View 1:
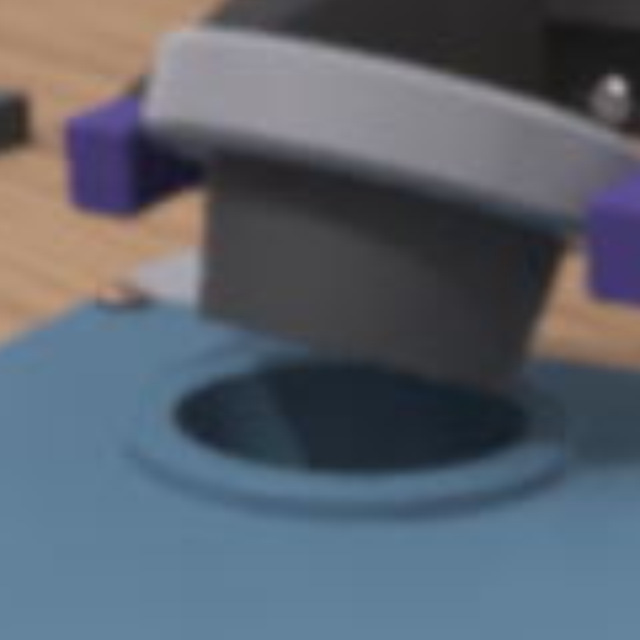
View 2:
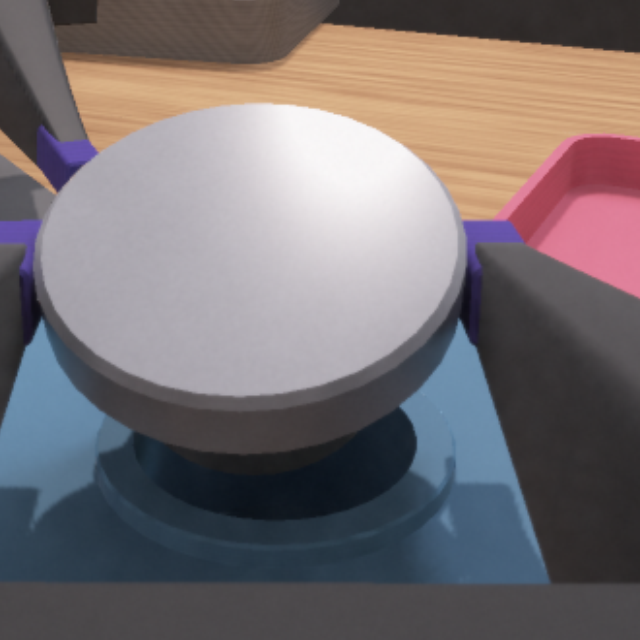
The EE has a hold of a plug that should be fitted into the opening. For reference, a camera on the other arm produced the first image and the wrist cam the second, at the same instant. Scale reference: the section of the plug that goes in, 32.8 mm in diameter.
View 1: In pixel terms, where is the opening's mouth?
(351, 415)
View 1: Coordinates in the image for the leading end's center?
(354, 357)
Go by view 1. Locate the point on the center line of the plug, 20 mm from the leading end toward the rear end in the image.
(405, 137)
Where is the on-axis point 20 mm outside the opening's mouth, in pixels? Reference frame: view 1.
(355, 201)
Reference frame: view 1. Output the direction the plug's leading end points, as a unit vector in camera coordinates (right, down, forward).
[-0.24, 0.96, 0.16]
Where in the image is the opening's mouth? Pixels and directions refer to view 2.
(274, 434)
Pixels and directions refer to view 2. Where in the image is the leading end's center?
(256, 372)
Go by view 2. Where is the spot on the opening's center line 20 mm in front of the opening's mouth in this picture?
(274, 283)
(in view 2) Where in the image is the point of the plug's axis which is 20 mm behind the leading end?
(249, 253)
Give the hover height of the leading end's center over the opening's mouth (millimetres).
6.7 mm
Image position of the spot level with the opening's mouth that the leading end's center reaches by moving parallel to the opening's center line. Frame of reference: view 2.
(257, 420)
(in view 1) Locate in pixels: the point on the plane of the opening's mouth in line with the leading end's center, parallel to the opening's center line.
(353, 428)
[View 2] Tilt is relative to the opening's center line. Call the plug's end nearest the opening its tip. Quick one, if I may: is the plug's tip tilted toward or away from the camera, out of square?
Away
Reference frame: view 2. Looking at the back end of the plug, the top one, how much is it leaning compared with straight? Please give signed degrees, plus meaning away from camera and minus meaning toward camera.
-21°
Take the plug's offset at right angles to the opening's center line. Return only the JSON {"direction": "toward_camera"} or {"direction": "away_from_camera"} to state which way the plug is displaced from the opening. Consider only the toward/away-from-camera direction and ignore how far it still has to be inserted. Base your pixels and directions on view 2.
{"direction": "away_from_camera"}
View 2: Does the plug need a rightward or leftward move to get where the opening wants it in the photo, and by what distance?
Rightward, 2.1 mm
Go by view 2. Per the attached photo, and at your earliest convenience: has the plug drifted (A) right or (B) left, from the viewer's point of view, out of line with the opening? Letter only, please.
B
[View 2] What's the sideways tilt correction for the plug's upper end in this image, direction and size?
Right, 2°
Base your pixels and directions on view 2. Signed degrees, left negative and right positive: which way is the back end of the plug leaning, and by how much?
-2°
